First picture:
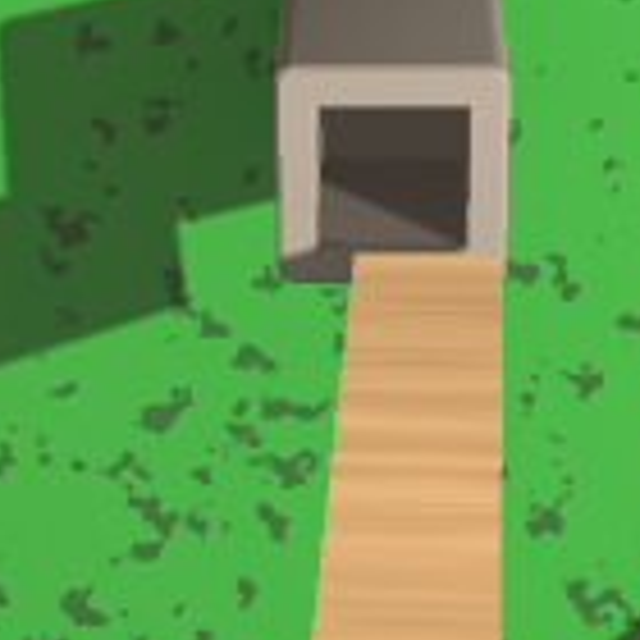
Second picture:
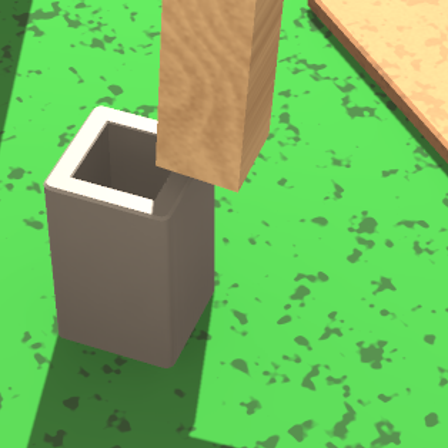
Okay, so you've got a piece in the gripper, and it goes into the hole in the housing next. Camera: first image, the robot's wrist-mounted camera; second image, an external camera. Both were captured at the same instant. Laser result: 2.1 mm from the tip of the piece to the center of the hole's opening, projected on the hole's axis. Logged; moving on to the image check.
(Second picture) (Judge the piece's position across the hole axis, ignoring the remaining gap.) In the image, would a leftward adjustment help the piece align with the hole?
Yes
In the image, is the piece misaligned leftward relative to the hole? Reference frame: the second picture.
No
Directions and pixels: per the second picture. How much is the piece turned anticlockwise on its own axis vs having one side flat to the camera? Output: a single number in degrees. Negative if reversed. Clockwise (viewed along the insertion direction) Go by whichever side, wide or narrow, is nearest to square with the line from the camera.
-18
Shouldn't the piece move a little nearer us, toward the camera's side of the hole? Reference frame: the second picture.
No
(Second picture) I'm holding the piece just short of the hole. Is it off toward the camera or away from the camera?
It's off toward the camera.
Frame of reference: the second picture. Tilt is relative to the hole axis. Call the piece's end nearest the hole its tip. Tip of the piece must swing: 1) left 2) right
2
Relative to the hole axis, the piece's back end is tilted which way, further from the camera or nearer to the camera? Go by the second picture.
Nearer
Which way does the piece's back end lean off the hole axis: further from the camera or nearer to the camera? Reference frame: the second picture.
Nearer
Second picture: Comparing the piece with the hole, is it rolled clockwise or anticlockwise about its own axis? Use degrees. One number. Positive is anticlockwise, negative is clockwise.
0
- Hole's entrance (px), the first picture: (391, 178)
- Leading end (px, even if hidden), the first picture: (428, 314)
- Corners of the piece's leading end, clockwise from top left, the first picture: (365, 257), (493, 259), (491, 370), (365, 368)
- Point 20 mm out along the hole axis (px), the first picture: (392, 282)
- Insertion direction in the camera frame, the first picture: [0.00, -0.45, 0.89]
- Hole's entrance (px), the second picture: (130, 159)
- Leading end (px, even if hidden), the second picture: (212, 154)
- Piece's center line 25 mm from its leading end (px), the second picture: (223, 12)
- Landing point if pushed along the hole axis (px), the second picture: (212, 165)
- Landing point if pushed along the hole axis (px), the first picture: (428, 303)
